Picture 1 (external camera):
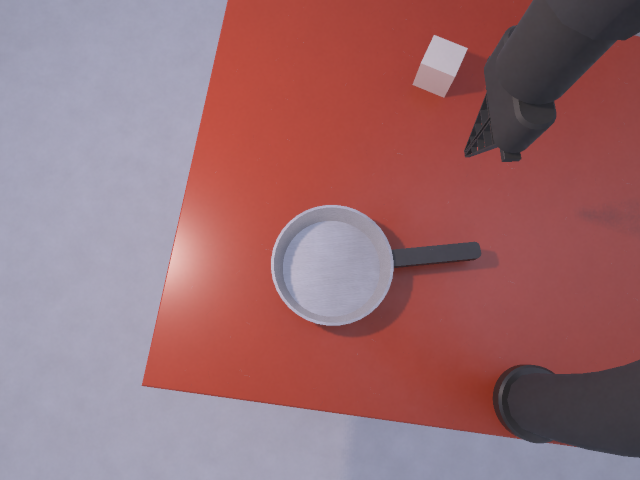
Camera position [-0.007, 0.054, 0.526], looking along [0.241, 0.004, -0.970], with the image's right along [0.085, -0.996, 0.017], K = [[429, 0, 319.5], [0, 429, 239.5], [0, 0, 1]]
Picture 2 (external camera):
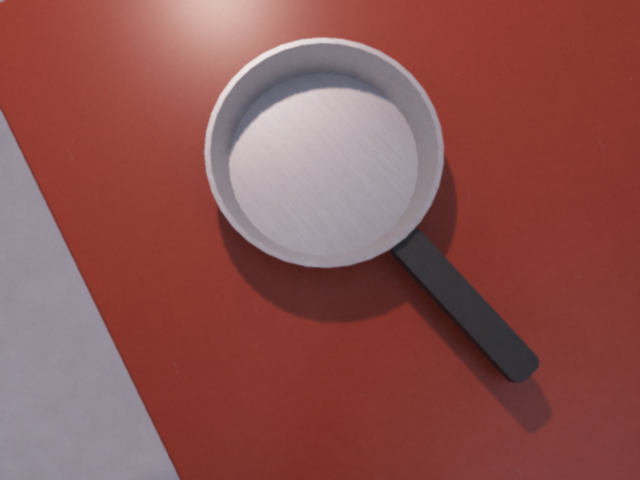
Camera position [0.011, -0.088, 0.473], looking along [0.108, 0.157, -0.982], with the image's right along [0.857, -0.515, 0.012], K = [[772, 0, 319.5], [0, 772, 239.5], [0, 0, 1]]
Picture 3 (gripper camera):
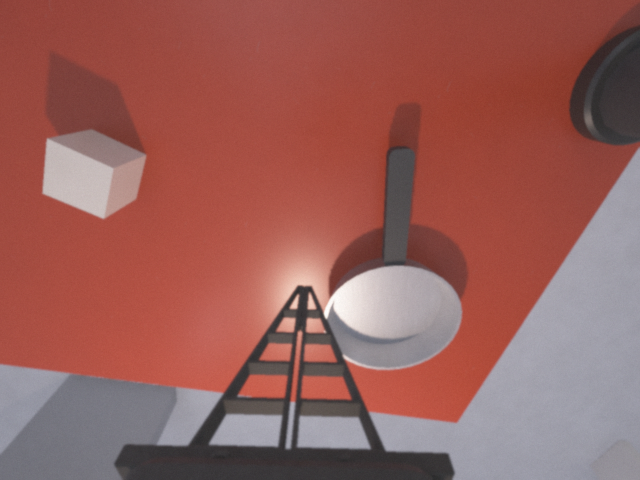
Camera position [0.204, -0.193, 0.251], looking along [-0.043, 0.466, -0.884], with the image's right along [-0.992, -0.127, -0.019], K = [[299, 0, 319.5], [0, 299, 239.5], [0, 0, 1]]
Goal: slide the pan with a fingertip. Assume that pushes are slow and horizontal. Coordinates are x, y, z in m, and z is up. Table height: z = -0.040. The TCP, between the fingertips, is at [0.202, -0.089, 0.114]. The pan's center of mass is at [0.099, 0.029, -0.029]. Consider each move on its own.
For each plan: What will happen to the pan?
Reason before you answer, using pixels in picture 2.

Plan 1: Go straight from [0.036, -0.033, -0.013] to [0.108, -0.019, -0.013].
Center of mass: [332, 169]
Path: [300, 291] to [384, 217]
Looking along the push, its line passes 0.049 m right of the center of mass.
Pushing on the right turns it counterclockwise.
Answer: It slides, and turns counterclockwise by about 30° (seen from above).

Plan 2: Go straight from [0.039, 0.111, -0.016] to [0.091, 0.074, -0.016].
Center of mass: [332, 169]
Path: [194, 106] to [289, 112]
Looking along the push, its line passes 0.033 m left of the center of mass.
Pushing on the left turns it clockwise.
Answer: It slides, and turns clockwise by about 15° (seen from above).
